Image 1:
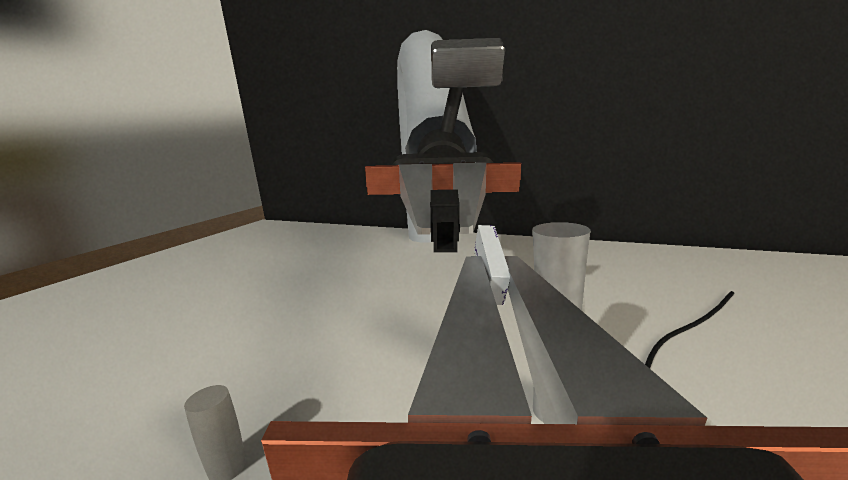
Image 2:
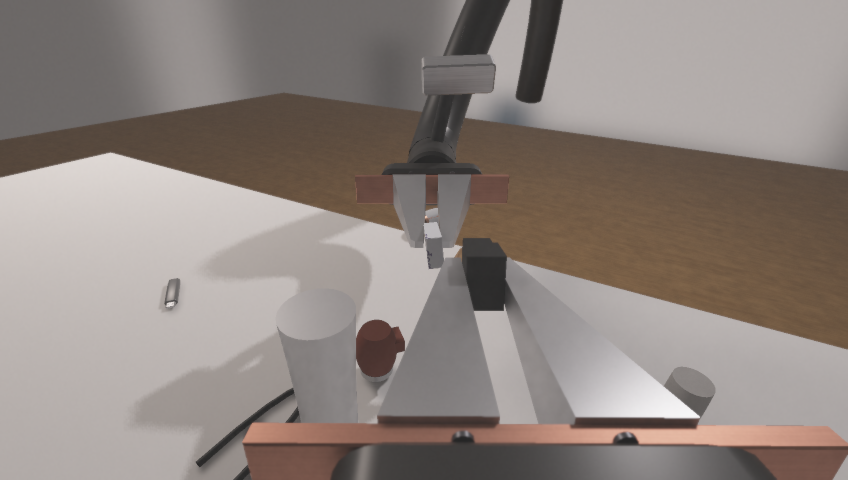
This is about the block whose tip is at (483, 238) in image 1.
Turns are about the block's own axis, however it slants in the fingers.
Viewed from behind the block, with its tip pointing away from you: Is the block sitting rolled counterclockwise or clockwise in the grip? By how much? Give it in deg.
6° clockwise

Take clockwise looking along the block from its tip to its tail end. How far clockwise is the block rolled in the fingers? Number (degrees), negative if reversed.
-6

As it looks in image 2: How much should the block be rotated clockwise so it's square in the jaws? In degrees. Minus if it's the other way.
6
